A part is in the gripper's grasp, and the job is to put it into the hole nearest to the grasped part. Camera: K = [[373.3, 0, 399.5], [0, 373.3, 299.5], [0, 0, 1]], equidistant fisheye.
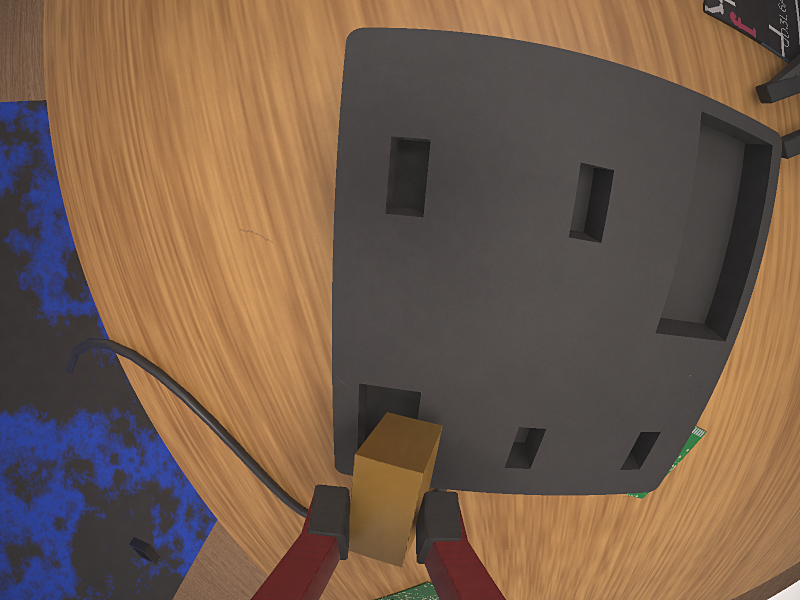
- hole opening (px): (386, 434)
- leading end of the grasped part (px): (406, 467)
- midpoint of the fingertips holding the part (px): (385, 506)
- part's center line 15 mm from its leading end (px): (393, 491)
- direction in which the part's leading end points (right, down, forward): [0.28, -0.14, 0.95]
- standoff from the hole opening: 8.3 mm
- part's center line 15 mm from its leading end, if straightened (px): (401, 499)
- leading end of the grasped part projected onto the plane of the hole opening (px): (408, 451)
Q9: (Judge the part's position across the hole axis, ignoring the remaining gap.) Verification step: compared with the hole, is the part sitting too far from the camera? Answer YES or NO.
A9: YES
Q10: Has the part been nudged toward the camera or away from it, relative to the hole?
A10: Away from it
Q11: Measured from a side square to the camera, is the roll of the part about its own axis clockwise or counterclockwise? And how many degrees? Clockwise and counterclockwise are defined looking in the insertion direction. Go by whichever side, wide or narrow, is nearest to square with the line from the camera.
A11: 13.1° counterclockwise
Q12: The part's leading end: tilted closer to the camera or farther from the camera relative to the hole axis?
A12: farther
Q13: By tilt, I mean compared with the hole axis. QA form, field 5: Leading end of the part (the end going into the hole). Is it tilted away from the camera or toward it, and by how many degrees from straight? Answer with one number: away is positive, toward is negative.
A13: 11.3°
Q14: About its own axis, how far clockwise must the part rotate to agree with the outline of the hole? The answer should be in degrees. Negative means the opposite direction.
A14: -0.5
